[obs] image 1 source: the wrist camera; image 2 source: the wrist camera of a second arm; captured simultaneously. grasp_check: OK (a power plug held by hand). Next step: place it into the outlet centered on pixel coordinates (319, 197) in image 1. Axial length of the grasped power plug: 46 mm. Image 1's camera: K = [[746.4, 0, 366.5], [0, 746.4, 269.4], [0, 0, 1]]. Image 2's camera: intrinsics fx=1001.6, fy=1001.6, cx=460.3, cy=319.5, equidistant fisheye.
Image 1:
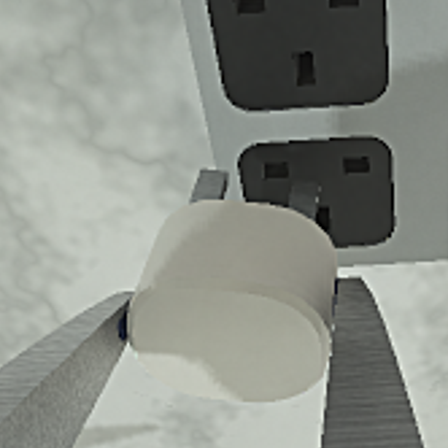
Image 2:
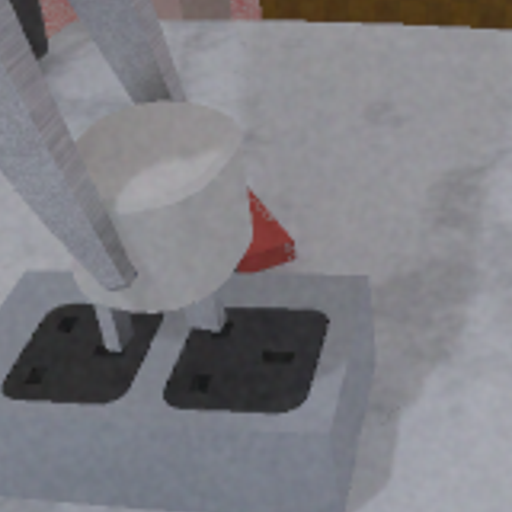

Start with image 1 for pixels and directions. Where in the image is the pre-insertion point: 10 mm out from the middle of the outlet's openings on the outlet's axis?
[318, 217]
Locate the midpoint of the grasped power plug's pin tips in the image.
[260, 212]
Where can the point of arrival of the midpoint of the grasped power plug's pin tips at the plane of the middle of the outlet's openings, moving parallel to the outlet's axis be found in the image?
[266, 168]
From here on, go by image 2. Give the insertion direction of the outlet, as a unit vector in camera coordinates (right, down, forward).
[0.02, 0.81, 0.59]
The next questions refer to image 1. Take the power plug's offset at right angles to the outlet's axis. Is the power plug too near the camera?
Yes
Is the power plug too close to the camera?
Yes.
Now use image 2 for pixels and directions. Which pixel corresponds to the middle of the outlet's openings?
[247, 356]
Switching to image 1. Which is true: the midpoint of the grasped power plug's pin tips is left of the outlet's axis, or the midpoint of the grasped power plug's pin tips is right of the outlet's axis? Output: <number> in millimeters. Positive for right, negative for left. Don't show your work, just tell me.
-15
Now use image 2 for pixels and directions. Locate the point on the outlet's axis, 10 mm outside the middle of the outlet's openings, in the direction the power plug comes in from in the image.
[242, 324]
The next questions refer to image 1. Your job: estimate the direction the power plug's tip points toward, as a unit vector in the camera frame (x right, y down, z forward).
[0.04, -0.66, 0.75]
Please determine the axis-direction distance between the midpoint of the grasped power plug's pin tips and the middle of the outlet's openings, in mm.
21
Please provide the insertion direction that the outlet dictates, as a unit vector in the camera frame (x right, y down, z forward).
[-0.04, -0.63, 0.78]
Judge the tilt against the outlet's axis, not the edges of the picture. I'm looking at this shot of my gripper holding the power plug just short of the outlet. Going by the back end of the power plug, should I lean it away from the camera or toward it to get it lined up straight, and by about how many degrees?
Toward the camera, 3°
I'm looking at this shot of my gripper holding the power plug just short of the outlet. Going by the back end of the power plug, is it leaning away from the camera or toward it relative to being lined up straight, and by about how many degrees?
Away from the camera, 3°
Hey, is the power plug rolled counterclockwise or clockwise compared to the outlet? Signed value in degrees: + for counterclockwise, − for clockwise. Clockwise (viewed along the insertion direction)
-10
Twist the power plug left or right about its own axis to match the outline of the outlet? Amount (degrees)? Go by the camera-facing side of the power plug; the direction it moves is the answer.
10 deg left
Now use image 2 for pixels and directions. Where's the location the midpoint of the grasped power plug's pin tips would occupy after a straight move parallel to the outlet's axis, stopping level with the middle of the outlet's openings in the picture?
[194, 389]
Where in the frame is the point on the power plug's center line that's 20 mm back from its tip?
[163, 249]
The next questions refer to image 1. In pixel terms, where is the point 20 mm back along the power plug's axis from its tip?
[247, 265]
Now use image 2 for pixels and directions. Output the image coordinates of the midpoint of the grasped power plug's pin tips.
[178, 319]
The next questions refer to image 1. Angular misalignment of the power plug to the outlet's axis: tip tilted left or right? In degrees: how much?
4 deg right
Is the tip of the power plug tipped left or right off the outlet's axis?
Right
